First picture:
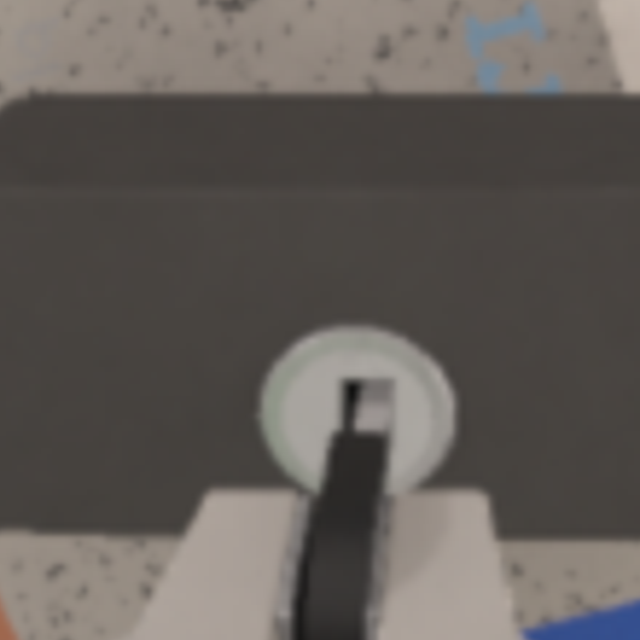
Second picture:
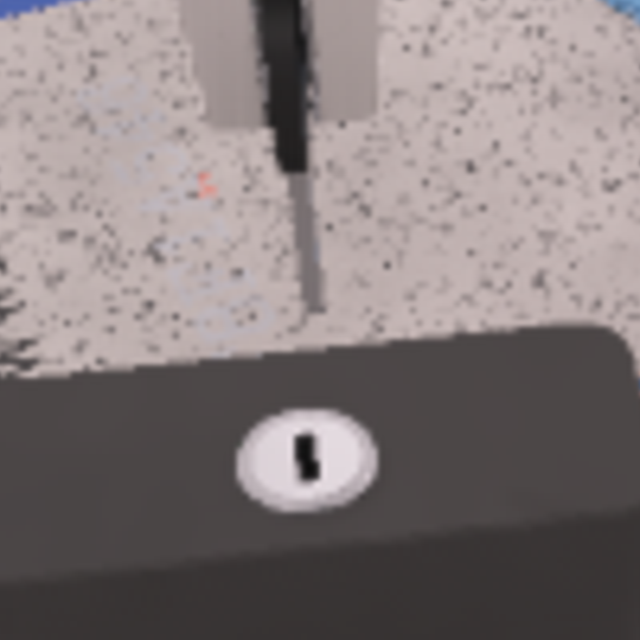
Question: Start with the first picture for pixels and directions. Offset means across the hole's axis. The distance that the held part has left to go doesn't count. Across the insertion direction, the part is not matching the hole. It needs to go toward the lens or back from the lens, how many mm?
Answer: Back from the lens, 11 mm.
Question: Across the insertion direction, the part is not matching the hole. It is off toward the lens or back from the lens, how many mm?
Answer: Toward the lens, 11 mm.
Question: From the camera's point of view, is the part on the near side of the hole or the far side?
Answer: The near side.
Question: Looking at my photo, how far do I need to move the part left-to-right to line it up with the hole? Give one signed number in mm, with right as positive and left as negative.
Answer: -2 mm
